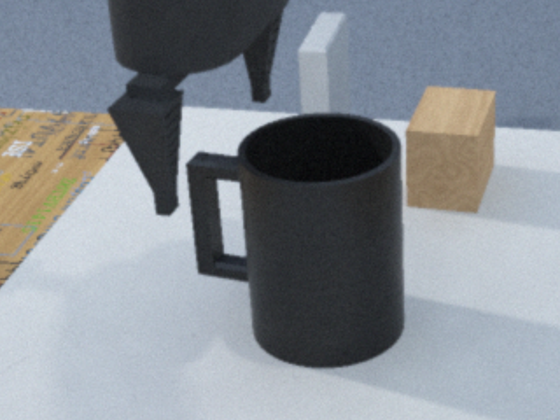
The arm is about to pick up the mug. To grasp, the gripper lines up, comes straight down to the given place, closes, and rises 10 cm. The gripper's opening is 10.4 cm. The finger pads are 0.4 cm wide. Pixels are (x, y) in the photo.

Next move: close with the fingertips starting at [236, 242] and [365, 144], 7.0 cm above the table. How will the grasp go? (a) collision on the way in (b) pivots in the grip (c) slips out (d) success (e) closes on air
d
